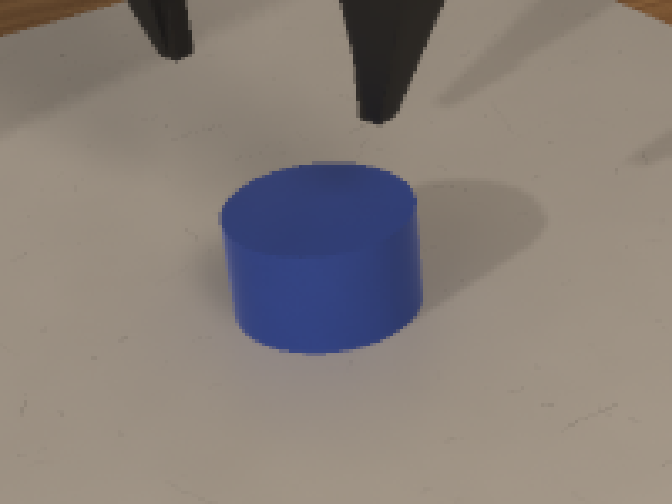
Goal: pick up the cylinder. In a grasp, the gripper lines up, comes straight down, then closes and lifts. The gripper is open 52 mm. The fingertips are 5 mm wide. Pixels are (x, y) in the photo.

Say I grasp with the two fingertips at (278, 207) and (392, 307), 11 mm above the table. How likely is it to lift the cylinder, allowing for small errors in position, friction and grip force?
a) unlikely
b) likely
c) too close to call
b
